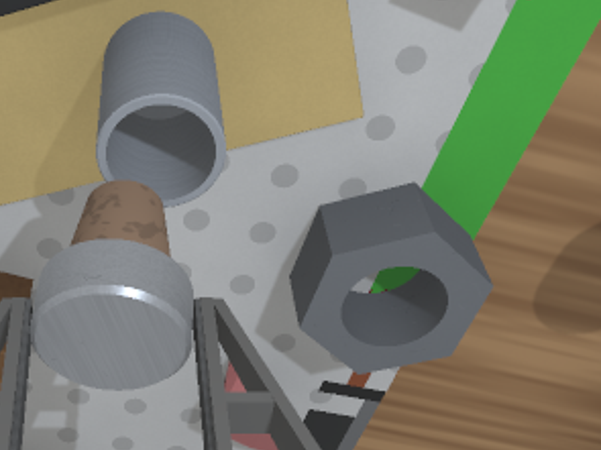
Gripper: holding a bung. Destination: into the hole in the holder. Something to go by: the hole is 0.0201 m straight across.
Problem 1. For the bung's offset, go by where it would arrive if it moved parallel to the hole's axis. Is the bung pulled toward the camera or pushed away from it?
pushed

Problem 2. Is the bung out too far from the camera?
Yes

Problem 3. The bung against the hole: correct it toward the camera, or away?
toward the camera

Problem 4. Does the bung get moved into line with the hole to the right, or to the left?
right

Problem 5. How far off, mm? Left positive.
7 mm

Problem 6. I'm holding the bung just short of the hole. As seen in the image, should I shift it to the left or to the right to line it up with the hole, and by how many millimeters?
To the right, 7 mm

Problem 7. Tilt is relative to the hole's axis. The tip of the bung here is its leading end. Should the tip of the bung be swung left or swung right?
It should be swung left.

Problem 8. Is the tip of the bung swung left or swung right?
It's swung right.

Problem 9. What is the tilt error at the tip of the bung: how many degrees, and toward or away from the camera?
8° toward the camera
